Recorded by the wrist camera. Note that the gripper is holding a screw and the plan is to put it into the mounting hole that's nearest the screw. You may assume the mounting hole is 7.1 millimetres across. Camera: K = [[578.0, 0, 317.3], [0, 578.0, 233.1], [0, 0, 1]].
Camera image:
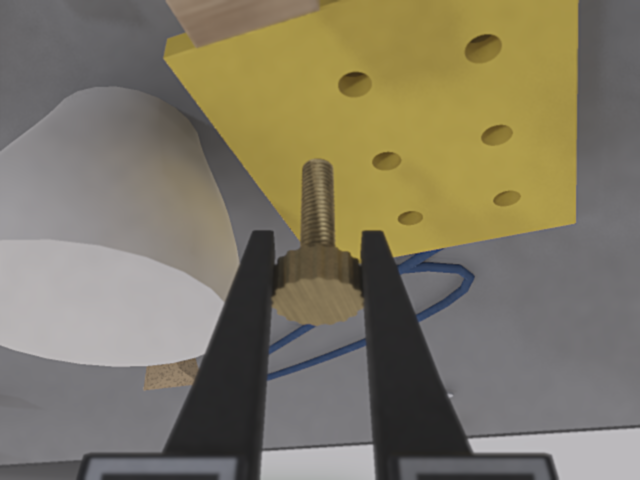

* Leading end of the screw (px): (317,168)
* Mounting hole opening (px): (354,84)
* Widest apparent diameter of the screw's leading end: 31 px
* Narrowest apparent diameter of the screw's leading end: 22 px
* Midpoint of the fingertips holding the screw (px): (317,242)
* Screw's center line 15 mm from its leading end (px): (317,233)
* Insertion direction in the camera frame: [-0.01, -0.84, 0.54]
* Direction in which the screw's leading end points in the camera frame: [0.00, -0.79, 0.61]
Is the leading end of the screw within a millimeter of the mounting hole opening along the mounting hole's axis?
No
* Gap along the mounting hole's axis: 23.1 mm
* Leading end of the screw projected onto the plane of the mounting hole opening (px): (317,81)
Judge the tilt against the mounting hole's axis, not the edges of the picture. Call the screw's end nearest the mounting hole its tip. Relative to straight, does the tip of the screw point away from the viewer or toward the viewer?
away
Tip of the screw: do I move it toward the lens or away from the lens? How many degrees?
Toward the lens, 4°
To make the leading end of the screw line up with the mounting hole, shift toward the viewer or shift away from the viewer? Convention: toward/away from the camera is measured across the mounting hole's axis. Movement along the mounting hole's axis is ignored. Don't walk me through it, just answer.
Away
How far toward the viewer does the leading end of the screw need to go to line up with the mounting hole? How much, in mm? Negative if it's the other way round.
-1.4
